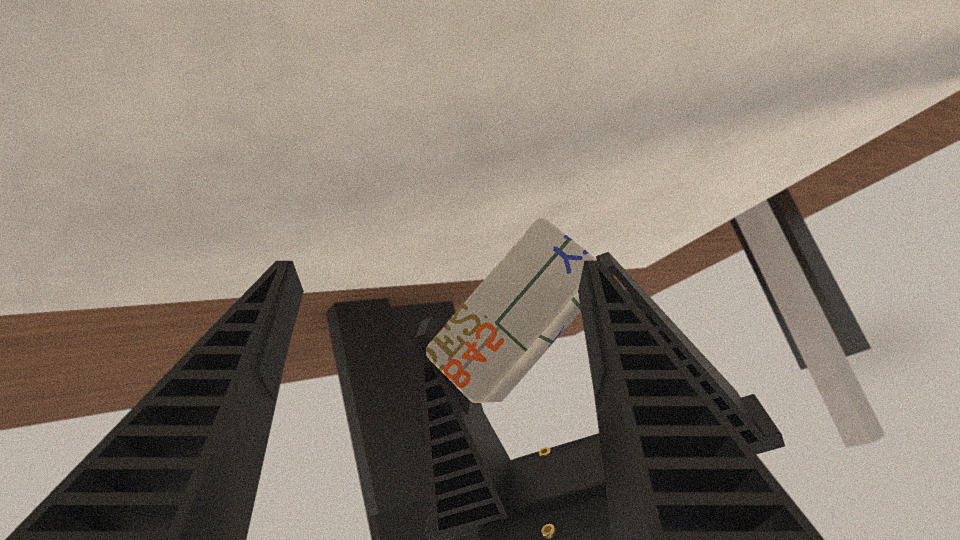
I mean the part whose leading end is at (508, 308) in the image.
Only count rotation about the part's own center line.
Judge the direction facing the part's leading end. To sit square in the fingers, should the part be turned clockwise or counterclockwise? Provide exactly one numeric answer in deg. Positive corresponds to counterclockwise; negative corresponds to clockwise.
-30
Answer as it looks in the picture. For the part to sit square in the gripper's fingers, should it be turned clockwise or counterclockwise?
Clockwise
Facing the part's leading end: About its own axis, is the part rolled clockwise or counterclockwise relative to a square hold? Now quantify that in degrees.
Counterclockwise, 30°
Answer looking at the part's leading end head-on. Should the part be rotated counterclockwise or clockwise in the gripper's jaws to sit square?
Clockwise
